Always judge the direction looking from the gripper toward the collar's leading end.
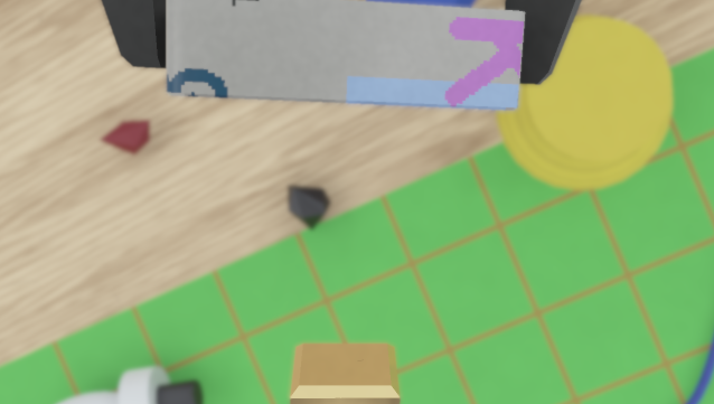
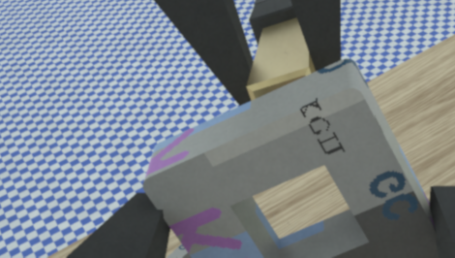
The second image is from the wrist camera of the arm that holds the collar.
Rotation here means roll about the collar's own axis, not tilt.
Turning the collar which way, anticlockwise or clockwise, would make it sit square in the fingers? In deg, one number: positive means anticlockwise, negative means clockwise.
-25.9
